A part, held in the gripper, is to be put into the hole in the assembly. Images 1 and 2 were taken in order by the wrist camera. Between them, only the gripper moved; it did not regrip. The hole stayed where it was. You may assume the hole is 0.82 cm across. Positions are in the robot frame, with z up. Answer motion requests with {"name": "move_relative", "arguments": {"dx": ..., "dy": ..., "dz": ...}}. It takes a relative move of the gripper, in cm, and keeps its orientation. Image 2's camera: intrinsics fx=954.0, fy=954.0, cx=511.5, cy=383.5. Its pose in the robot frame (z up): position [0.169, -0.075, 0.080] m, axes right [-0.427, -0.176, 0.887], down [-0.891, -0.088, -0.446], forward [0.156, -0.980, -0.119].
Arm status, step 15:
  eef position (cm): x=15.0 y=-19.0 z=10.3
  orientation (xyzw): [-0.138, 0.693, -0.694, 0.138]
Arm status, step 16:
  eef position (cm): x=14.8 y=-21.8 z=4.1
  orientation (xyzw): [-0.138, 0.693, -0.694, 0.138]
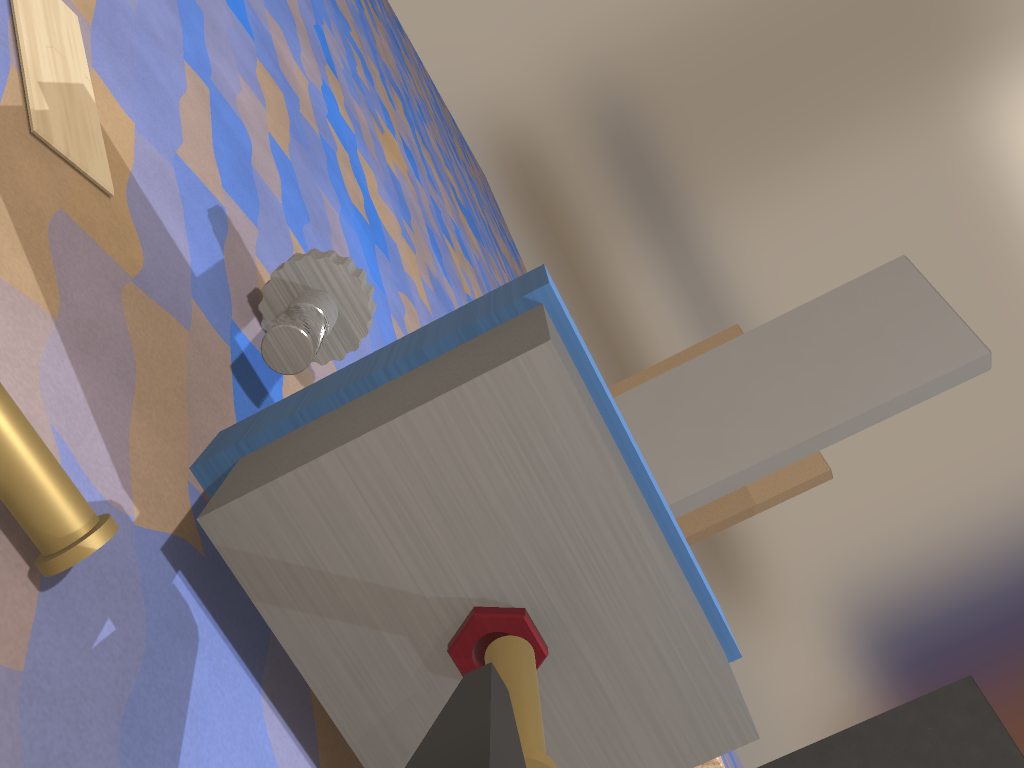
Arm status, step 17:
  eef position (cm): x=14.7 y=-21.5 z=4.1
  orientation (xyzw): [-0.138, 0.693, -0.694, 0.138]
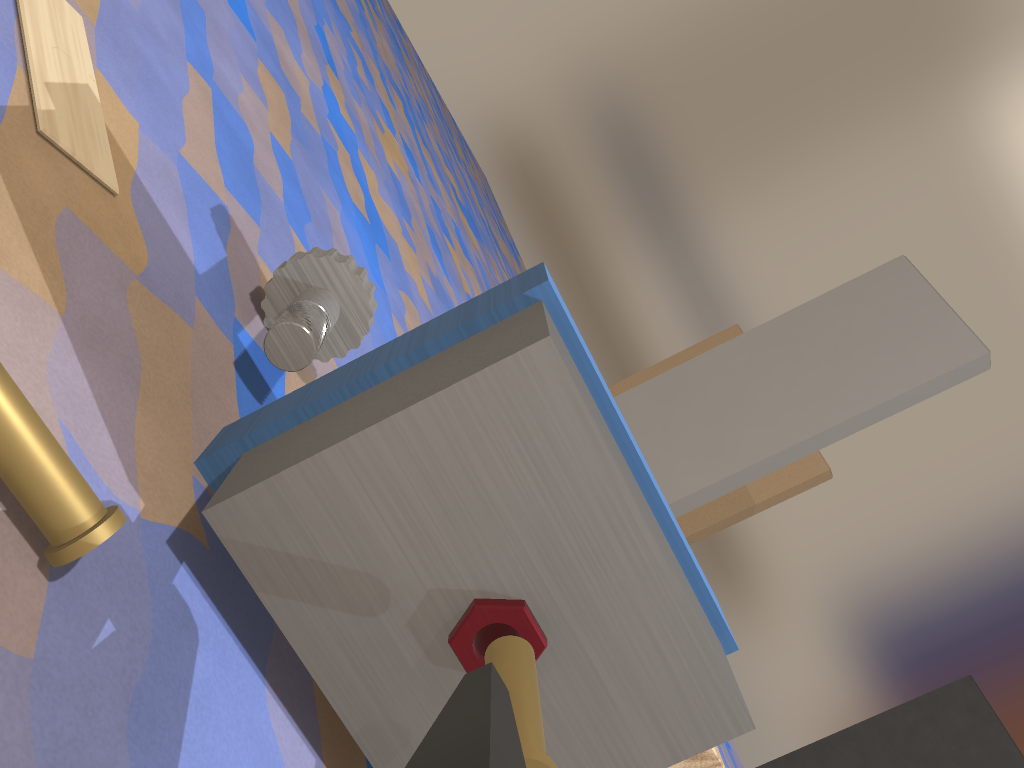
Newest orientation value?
[-0.138, 0.693, -0.694, 0.138]

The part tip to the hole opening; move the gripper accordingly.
{"name": "move_relative", "arguments": {"dx": 0.2, "dy": -0.5, "dz": -0.2}}
